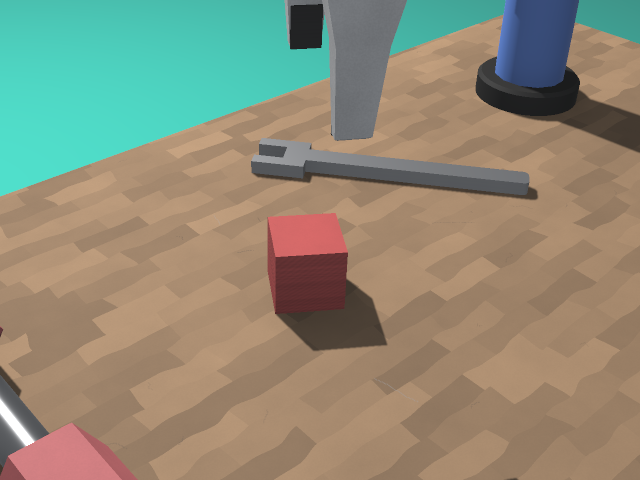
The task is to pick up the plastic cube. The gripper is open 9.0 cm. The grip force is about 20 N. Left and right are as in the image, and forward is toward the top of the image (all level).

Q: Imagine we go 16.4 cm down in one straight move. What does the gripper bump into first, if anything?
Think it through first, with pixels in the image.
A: Path of the gripper's tip: [325, 87] to [314, 356]
Height above the table: 16.4 cm to 0.0 cm
After 12.2 cm, a finger hits the plastic cube at [287, 251].
Answer: The plastic cube
